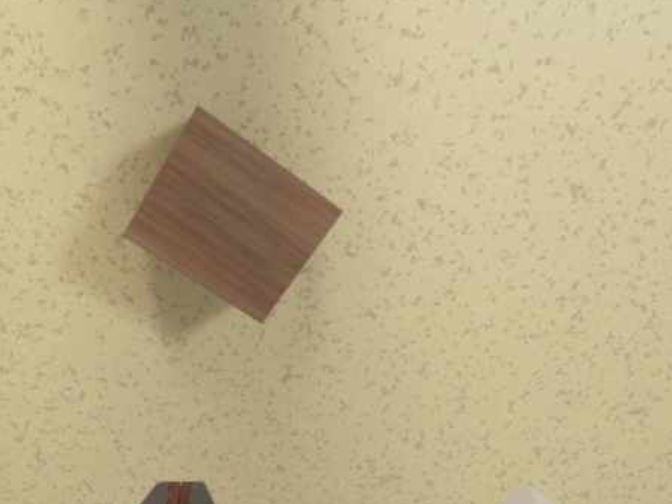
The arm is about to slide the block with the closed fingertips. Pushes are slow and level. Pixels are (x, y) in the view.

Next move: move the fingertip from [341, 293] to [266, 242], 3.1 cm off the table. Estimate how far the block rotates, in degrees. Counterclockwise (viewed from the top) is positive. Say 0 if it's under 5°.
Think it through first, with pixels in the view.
In the view, it goes mostly left.
The center of mass is at [231, 214].
The push's line passes through the center of mass.
Pushing left, through the center of mass, slides it with almost no turn.
Answer: 0
